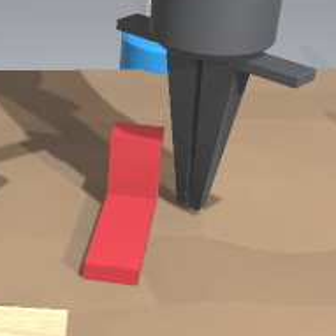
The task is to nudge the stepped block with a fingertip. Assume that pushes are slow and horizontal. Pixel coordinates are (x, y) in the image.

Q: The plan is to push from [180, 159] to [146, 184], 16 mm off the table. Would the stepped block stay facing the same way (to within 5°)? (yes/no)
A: yes
